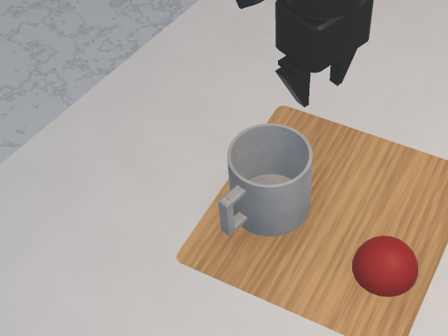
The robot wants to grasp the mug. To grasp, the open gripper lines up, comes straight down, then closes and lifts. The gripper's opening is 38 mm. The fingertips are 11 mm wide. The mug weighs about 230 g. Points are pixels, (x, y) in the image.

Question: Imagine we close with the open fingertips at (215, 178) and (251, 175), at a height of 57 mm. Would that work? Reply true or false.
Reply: true
